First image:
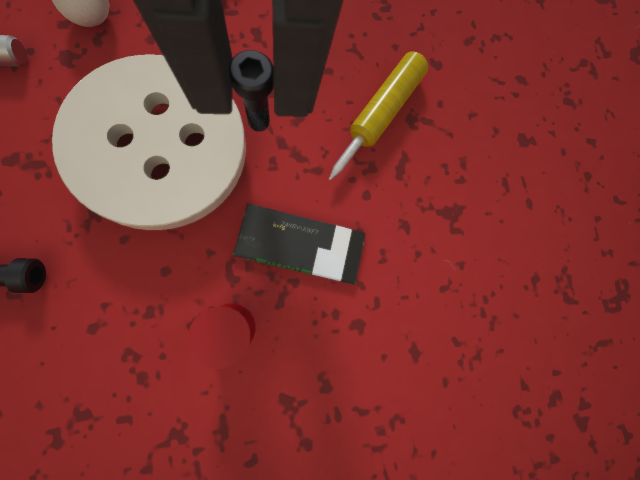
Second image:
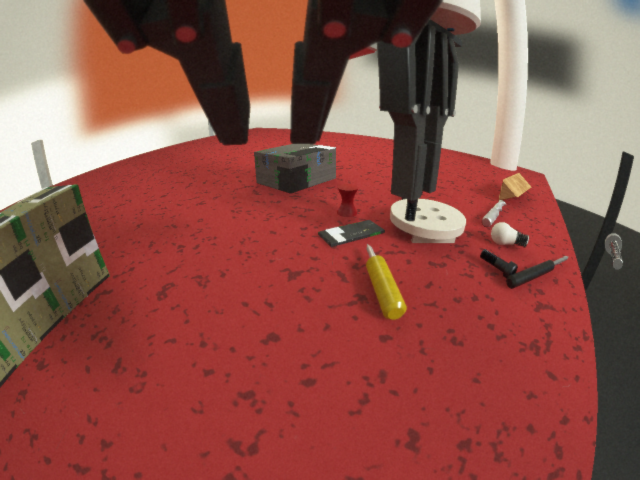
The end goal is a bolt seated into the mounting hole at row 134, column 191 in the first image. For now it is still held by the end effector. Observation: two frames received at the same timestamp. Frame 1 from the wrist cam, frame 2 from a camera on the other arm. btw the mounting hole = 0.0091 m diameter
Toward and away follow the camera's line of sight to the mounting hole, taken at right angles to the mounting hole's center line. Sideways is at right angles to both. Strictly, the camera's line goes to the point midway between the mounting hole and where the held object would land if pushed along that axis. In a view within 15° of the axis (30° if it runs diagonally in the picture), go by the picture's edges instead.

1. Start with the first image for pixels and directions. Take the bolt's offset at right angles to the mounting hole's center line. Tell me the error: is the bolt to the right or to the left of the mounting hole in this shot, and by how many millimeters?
To the right, 24 millimeters
